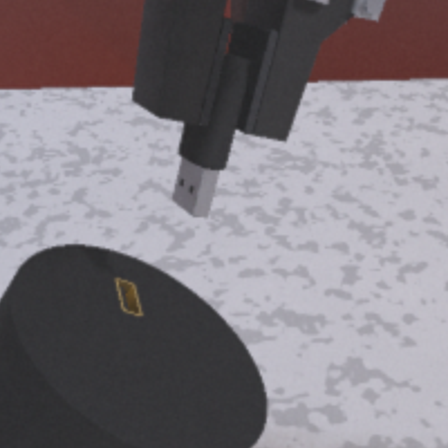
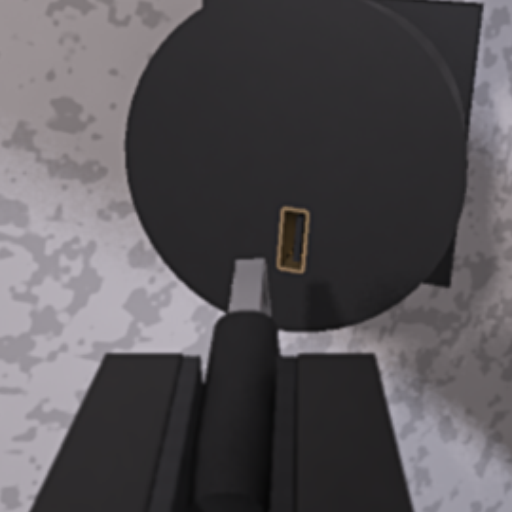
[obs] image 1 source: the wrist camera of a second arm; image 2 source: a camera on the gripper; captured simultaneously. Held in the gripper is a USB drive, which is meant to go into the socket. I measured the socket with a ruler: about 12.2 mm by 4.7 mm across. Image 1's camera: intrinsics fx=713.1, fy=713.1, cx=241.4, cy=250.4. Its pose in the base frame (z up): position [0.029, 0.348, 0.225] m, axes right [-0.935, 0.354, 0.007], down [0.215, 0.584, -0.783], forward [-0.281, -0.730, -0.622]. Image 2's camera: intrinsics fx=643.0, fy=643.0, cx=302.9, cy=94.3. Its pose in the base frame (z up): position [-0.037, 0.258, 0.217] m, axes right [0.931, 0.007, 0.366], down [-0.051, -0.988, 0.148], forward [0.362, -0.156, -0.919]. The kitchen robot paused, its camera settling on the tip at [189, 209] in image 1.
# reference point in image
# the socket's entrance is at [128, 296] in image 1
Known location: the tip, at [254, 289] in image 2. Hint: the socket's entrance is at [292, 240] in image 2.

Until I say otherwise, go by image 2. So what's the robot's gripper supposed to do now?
Swing the USB drive's tail end 13 degrees left and 17 degrees up in the image, pivoting on its tip. Turn it 7 degrees clockwise, as seen from its tail end. Shift the USB drive 2 mm left and 3 mm down in the image. Then slide it straight in.
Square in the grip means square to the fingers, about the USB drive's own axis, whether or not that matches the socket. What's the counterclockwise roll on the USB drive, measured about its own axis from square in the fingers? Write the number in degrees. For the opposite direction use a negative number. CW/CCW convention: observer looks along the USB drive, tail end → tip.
4
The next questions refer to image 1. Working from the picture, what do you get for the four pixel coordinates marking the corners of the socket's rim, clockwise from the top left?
[117, 279], [132, 284], [140, 314], [124, 309]
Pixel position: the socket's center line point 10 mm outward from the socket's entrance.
[147, 269]
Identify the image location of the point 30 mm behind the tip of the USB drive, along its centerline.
[219, 86]
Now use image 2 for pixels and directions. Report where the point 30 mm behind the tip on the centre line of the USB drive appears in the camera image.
[236, 466]
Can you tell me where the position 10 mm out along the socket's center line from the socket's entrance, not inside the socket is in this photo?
[279, 256]
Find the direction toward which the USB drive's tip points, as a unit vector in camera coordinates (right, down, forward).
[0.00, -0.39, 0.92]
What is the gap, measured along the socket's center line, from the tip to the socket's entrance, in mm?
32 mm
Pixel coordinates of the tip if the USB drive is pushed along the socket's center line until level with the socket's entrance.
[301, 228]
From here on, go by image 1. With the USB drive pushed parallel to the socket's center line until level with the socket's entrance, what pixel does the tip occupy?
[124, 302]
